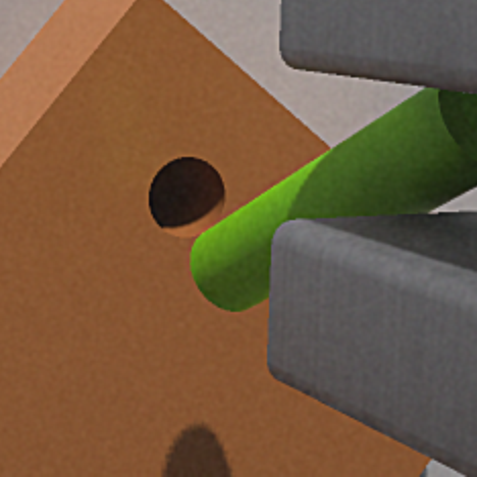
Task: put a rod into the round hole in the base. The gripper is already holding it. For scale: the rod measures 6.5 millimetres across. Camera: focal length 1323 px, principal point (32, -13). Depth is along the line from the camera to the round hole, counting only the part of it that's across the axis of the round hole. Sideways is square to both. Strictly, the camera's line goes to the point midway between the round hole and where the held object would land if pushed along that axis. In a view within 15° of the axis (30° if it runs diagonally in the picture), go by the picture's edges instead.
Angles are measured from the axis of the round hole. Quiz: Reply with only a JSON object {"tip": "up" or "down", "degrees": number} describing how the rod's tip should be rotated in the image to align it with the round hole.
{"tip": "up", "degrees": 32}

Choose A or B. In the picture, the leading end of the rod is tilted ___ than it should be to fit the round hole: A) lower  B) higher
A

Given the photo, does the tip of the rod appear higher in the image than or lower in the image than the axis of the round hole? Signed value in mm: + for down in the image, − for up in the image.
+3.8

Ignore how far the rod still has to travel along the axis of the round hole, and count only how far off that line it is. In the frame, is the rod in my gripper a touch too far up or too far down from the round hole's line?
down
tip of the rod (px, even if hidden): (222, 272)
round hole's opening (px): (187, 197)
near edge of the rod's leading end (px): (195, 258)
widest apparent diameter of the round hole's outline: 81 px
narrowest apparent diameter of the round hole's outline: 76 px
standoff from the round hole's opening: 11.4 mm
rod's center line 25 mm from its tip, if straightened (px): (378, 372)
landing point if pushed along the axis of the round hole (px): (173, 241)
